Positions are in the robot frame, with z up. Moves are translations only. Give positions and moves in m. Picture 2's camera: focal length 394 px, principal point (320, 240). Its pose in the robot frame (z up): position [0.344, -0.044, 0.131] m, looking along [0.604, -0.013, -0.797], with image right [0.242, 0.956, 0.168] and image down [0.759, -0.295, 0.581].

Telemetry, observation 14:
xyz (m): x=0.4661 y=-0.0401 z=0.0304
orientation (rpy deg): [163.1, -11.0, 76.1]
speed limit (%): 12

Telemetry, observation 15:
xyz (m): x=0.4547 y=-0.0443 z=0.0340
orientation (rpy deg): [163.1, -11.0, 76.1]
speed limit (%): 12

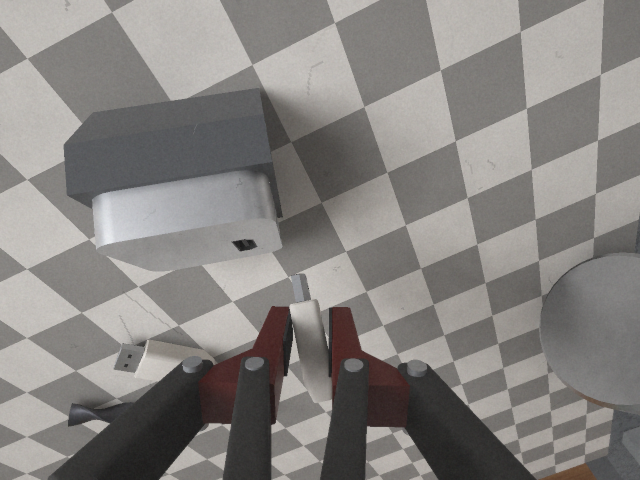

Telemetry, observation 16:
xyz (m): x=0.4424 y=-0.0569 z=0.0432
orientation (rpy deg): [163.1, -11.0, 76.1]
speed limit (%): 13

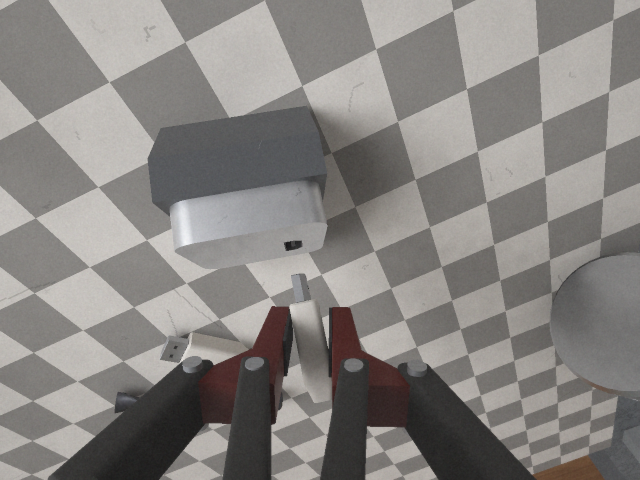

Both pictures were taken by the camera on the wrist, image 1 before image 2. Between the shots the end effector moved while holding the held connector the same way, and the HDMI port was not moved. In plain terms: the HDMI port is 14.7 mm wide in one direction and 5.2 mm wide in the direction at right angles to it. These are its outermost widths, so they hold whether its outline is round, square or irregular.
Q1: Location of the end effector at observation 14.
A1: x=0.4661 y=-0.0401 z=0.0304
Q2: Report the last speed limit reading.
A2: 13%
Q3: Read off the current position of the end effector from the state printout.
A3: x=0.4424 y=-0.0569 z=0.0432
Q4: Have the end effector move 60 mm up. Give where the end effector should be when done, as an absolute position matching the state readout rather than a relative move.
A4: x=0.4424 y=-0.0569 z=0.1032
